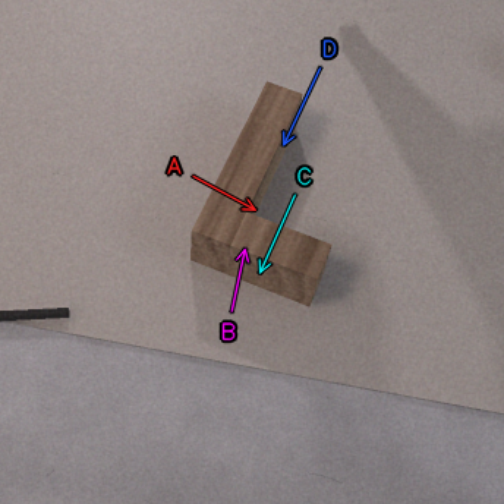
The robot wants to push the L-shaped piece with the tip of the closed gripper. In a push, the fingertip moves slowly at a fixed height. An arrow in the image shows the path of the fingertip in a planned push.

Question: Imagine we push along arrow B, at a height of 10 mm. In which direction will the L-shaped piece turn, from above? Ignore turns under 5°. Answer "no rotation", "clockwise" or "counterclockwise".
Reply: no rotation

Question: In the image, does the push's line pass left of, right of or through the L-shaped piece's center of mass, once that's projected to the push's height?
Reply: Through it

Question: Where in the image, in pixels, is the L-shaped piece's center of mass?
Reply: [256, 200]

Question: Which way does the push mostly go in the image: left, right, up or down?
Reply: up
